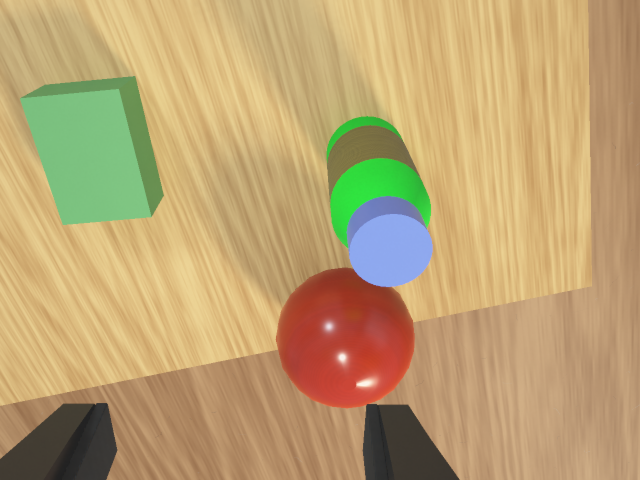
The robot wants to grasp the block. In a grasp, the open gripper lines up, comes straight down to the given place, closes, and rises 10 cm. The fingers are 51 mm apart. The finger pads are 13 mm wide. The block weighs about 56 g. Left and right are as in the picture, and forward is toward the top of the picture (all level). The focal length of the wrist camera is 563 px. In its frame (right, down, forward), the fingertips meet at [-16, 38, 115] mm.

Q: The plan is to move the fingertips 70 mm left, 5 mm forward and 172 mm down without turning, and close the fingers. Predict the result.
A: A finger hits the block on the way in.

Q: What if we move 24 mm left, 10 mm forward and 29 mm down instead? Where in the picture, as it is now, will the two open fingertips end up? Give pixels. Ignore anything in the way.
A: [43, 304] and [256, 306]

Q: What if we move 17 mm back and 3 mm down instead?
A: [131, 469] and [360, 469]

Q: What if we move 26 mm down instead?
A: [146, 345] and [355, 346]

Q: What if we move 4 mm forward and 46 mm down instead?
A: [163, 287] and [350, 288]

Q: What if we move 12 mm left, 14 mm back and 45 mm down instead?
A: [126, 343] and [305, 344]
